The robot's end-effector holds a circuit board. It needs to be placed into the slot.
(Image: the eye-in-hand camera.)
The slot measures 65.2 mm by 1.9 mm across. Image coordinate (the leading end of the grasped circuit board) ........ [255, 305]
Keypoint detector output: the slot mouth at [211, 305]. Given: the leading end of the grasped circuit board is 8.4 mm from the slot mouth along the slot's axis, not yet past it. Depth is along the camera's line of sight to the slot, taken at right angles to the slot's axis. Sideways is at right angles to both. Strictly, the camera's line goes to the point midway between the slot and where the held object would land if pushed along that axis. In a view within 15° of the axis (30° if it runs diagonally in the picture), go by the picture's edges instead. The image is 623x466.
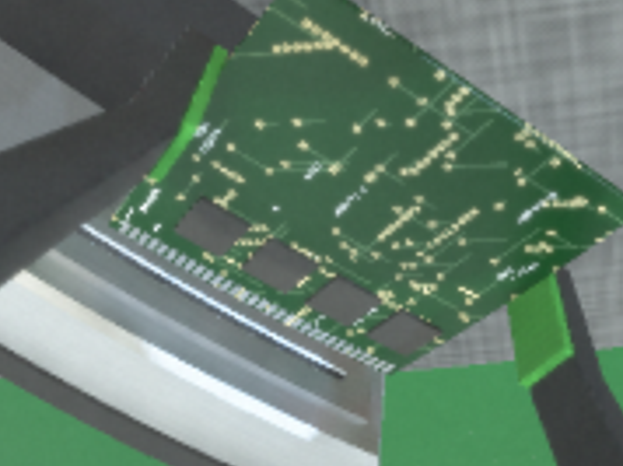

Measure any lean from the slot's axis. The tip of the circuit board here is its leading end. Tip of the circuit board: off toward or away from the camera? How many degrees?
Away, 7°

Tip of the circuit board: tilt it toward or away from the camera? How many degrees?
Toward, 7°

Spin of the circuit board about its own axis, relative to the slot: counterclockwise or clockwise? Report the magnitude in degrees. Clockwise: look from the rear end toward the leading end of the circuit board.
1° counterclockwise
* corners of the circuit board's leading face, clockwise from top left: [115, 222], [385, 367], [384, 374], [112, 228]
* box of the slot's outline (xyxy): [72, 220, 340, 378]
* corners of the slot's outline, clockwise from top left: [75, 220], [340, 371], [339, 378], [72, 227]
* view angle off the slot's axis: 44°
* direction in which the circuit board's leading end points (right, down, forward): [-0.58, 0.60, 0.55]
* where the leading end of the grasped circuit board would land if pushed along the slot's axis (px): [234, 325]
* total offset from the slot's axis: 6.1 mm
